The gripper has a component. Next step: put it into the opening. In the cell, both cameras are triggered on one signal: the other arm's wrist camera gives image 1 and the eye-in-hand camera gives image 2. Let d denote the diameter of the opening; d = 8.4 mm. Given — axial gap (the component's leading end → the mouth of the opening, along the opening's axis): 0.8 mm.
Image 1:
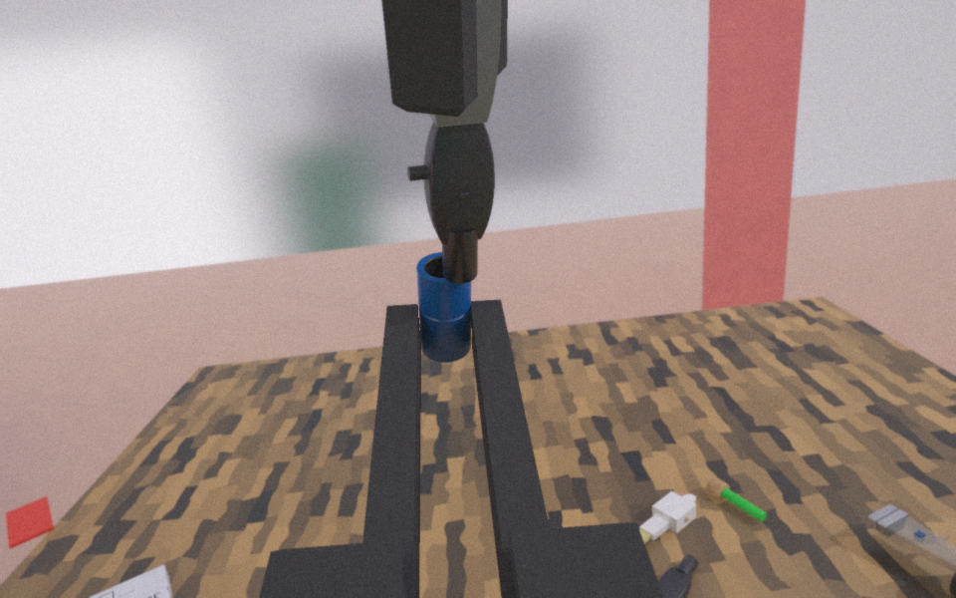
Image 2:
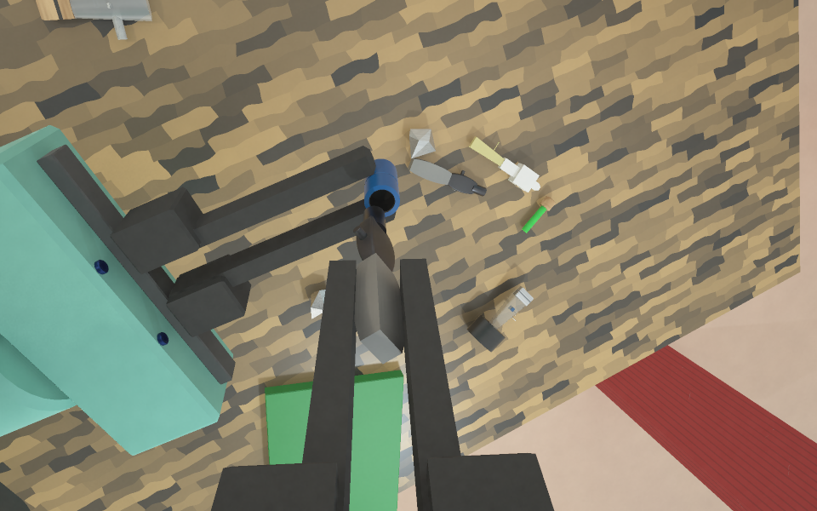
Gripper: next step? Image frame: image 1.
Shift the component 3.5 mm left and 4.3 mm farther from the camera. Then push it straight in.
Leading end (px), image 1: (460,274)
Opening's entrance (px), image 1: (444,266)
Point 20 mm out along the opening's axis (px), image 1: (441,183)
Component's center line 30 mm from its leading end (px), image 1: (458,139)
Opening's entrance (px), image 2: (382,201)
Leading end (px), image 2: (373,215)
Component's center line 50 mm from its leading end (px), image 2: (378,303)
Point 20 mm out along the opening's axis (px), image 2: (383,230)
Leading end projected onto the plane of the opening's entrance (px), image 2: (373,214)
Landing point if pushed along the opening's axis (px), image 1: (460,277)

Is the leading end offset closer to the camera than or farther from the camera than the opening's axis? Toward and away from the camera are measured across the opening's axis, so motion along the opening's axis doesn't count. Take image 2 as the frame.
Farther

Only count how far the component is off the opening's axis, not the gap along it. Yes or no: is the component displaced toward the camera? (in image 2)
No
